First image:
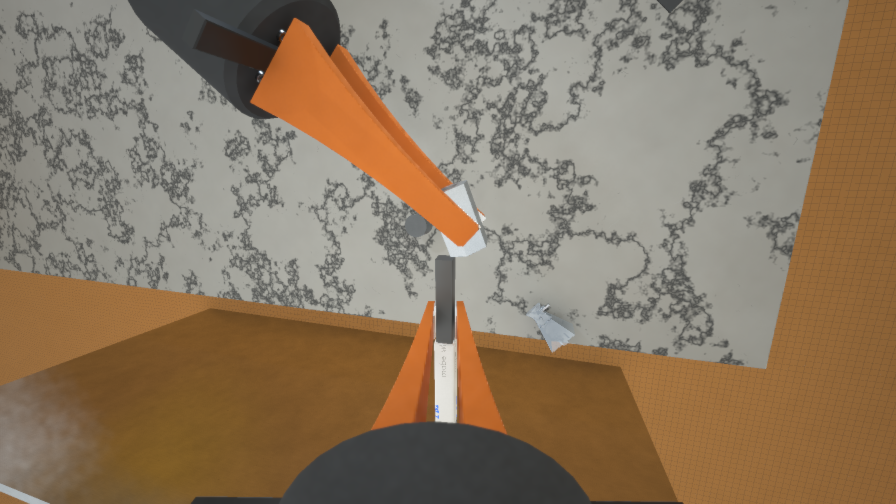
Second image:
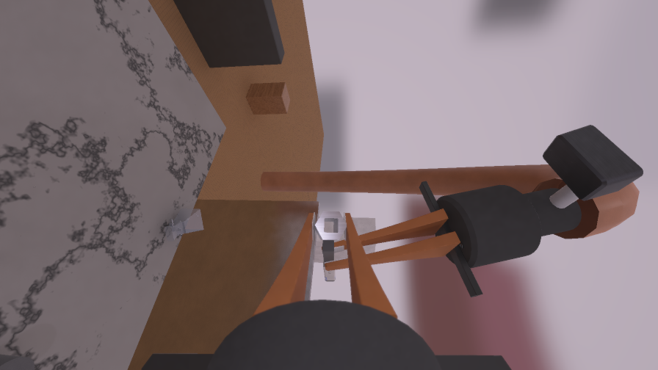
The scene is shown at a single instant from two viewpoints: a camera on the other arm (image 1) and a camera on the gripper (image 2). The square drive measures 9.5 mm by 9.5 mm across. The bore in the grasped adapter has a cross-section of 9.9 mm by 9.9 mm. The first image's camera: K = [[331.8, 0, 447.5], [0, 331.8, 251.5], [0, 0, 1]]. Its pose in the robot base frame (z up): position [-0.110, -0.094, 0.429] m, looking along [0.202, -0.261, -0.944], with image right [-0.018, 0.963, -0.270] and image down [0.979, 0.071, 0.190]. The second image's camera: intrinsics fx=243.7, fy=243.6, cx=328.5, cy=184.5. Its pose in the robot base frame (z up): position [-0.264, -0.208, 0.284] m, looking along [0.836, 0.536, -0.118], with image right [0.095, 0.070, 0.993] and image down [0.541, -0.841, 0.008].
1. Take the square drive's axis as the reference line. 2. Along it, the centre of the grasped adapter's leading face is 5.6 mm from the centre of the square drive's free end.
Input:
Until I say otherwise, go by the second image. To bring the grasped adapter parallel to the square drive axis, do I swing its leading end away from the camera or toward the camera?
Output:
toward

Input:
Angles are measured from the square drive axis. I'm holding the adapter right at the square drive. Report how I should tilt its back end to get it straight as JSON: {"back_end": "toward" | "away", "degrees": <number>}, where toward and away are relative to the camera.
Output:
{"back_end": "away", "degrees": 20}

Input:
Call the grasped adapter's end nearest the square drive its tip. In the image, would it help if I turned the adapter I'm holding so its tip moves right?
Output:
Yes

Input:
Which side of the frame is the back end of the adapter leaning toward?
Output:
Right

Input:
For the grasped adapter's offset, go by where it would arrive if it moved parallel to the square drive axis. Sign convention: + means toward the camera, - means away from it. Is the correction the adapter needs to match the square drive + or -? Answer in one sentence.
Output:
The correction is +.
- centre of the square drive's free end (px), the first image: (445, 257)
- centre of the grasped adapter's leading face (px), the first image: (469, 248)
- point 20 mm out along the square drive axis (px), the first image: (445, 221)
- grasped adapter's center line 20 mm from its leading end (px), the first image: (456, 213)
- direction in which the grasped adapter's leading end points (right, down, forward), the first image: [0.35, 0.89, 0.28]
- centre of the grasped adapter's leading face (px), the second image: (327, 227)
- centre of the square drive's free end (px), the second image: (328, 245)
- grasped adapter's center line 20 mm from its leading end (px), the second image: (329, 226)
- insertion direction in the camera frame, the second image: [0.02, 0.54, 0.84]
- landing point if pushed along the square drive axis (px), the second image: (327, 230)
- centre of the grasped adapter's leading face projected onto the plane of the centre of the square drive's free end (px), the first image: (469, 258)

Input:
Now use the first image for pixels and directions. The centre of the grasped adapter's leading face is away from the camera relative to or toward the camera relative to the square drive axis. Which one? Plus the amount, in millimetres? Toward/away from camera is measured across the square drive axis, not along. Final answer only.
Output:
toward, 1.8 mm

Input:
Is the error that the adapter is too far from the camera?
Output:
No

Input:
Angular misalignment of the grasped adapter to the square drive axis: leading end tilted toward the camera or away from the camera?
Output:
away

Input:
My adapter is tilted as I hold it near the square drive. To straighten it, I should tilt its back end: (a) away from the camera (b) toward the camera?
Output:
a
